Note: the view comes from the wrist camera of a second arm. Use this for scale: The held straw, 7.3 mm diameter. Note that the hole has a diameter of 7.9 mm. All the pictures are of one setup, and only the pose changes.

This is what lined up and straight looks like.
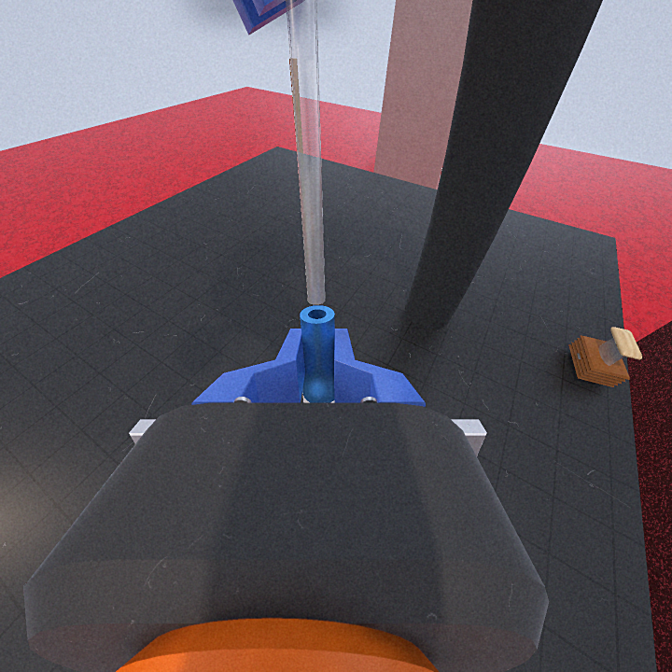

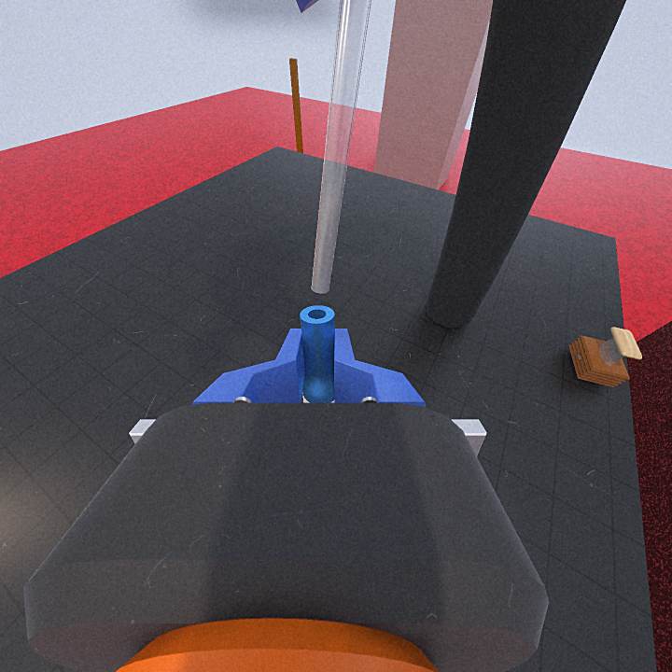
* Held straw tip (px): [320, 289]
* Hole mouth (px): [317, 314]
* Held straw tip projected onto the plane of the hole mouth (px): [321, 313]

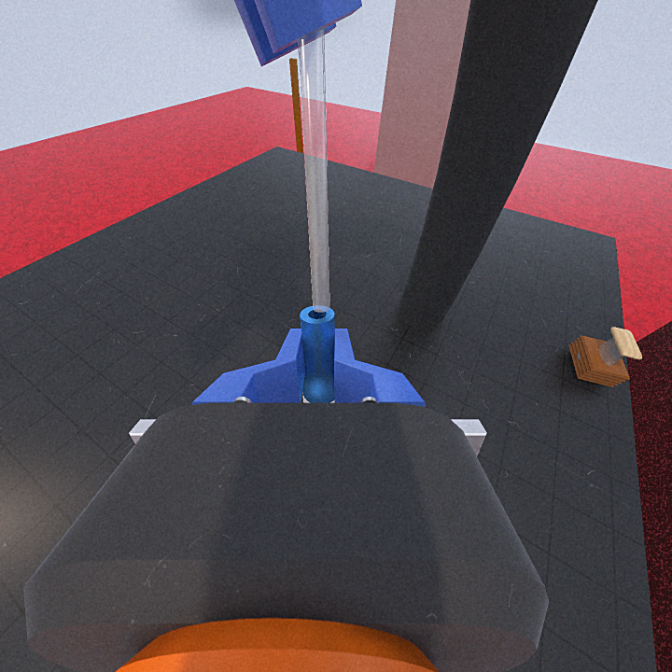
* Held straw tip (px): [321, 308]
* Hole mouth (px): [317, 314]
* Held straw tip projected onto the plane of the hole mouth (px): [321, 313]

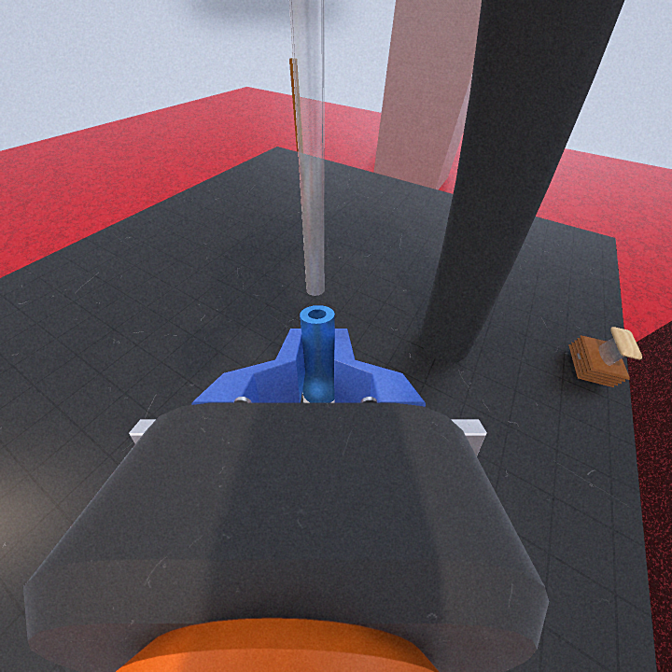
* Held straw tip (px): [315, 290]
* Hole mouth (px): [317, 314]
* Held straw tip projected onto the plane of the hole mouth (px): [316, 314]

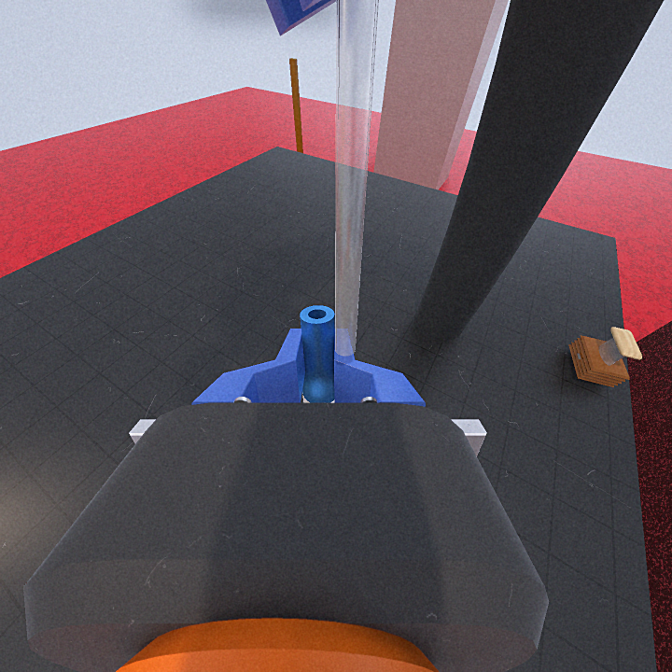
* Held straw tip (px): [345, 349]
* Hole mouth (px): [317, 314]
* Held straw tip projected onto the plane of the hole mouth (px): [345, 350]

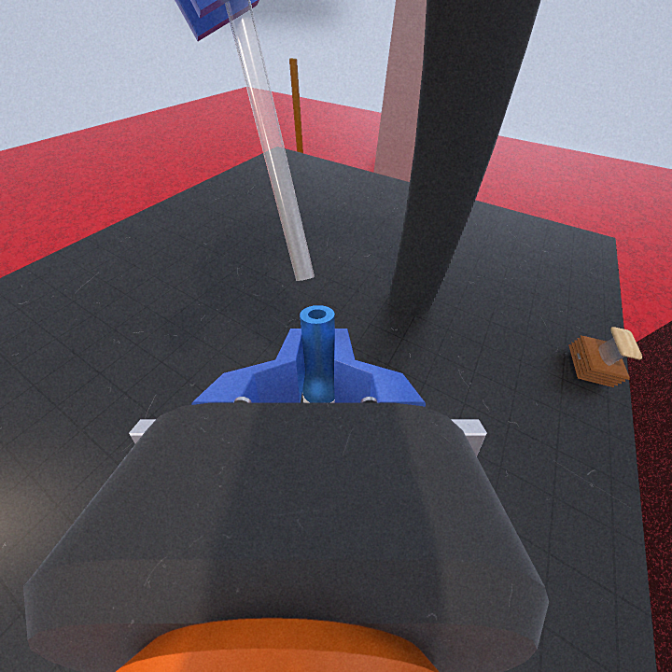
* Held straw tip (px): [305, 278]
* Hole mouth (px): [317, 314]
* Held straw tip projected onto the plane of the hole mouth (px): [308, 315]

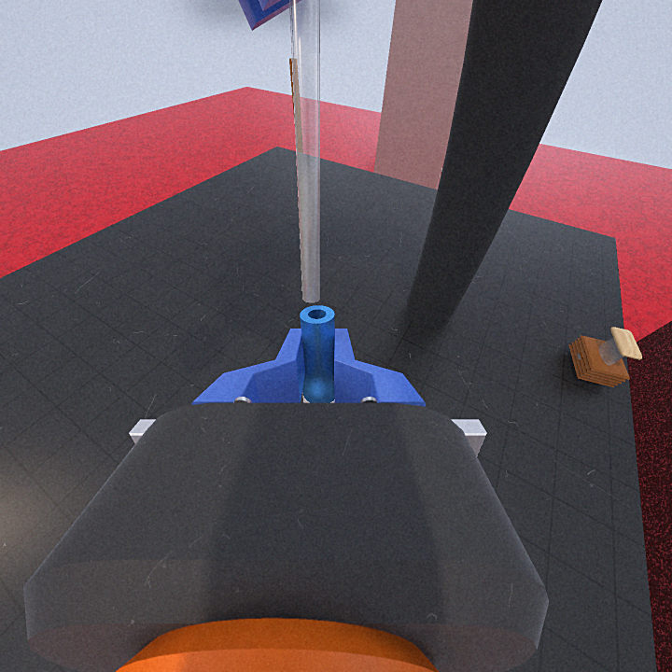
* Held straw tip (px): [311, 298]
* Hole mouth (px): [317, 314]
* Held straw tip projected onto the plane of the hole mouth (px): [312, 314]

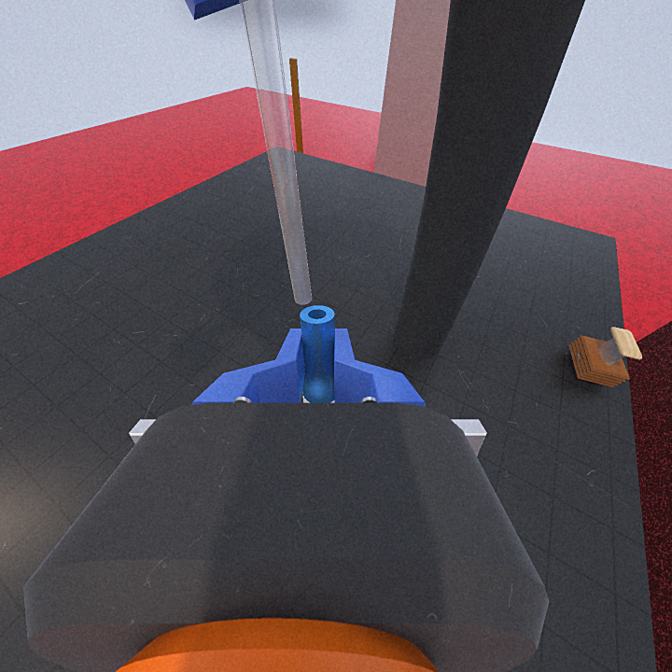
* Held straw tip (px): [303, 299]
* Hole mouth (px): [317, 314]
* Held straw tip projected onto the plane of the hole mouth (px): [304, 312]
